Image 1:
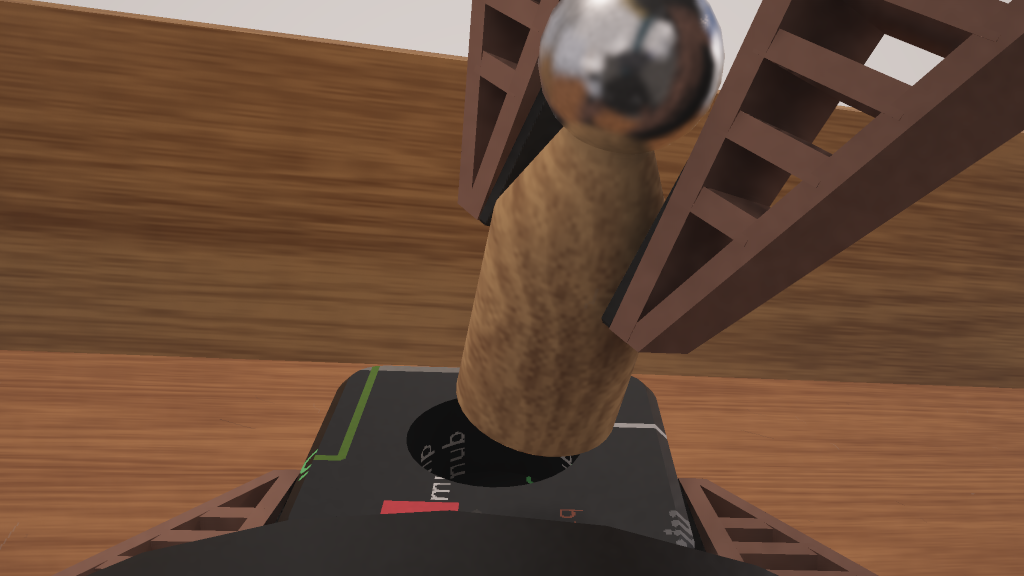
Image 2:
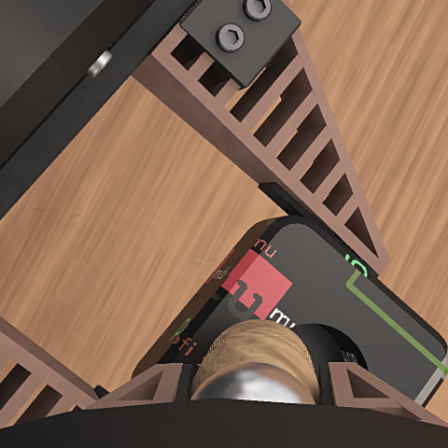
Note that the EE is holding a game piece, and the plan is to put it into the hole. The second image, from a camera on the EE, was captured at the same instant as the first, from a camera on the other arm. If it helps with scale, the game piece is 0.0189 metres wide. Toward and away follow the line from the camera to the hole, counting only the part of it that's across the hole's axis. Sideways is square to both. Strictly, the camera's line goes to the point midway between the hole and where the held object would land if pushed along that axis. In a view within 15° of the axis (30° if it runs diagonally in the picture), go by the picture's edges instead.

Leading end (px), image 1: (535, 402)
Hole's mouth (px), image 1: (495, 436)
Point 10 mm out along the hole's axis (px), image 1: (495, 370)
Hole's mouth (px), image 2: (311, 387)
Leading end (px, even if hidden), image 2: (258, 374)
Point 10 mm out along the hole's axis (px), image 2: (328, 395)
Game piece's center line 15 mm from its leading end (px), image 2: (256, 391)
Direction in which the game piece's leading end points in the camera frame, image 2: [-0.02, 0.07, 1.00]
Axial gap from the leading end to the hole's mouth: 12.8 mm
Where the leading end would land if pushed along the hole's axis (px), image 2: (241, 365)
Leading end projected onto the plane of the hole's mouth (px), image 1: (532, 494)
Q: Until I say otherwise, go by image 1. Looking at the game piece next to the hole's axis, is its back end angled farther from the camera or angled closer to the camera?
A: Closer
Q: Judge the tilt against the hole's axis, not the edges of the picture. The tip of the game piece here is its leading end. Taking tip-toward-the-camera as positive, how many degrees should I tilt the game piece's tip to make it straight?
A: 10 degrees
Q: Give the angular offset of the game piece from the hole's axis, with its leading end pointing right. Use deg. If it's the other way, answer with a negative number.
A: -11
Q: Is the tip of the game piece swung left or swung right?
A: It's swung left.
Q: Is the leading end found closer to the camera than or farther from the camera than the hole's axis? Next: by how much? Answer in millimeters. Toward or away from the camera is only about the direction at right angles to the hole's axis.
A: 13.4 mm closer
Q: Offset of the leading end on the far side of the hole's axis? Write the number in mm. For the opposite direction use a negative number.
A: -13.4
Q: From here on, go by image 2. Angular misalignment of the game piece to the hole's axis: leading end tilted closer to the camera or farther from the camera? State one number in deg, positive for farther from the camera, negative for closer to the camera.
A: 12
